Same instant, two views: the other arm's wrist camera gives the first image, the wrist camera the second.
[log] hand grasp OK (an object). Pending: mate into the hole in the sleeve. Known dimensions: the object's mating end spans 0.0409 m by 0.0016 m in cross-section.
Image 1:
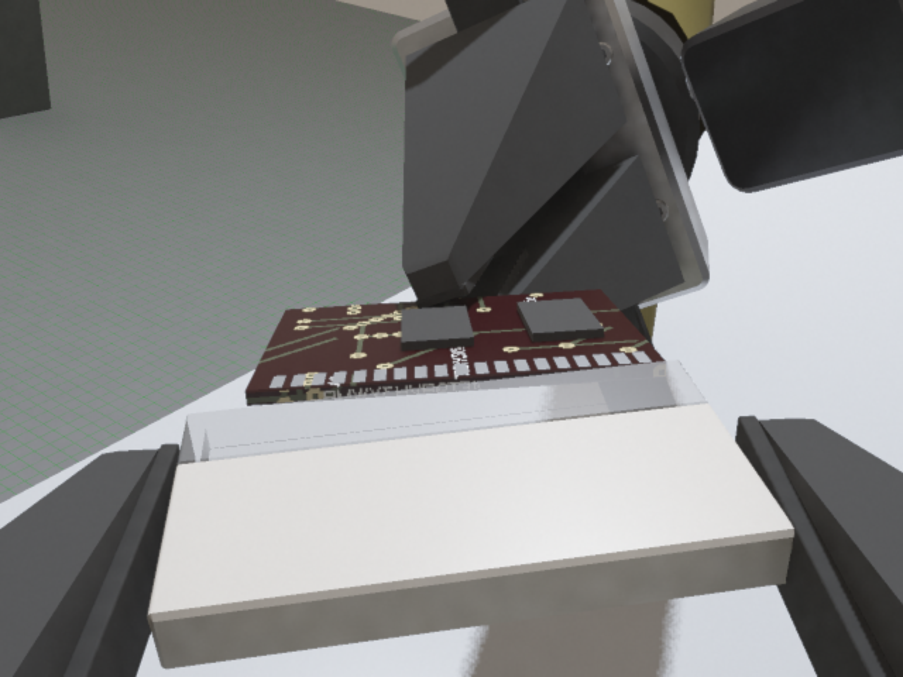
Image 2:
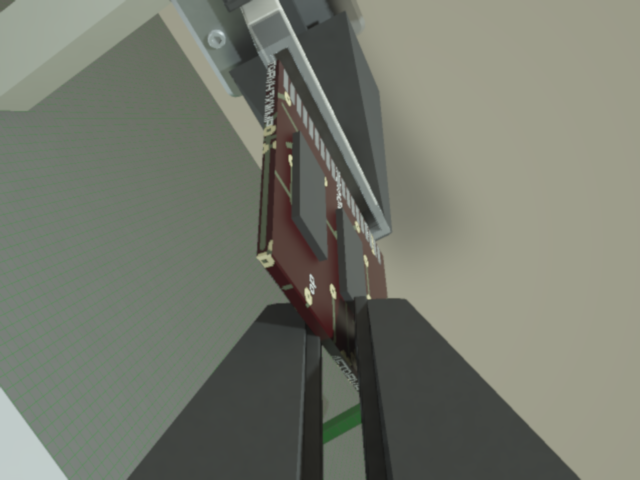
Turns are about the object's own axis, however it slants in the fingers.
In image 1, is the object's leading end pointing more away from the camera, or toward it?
toward
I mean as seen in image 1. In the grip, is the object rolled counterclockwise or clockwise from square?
clockwise
